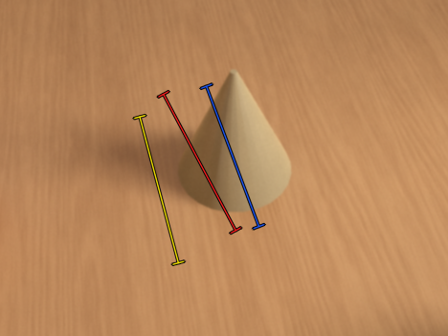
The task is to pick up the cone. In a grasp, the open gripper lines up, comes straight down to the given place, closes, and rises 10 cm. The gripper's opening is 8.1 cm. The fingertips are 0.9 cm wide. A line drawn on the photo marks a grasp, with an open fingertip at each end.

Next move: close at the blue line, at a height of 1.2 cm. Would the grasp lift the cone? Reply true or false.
true
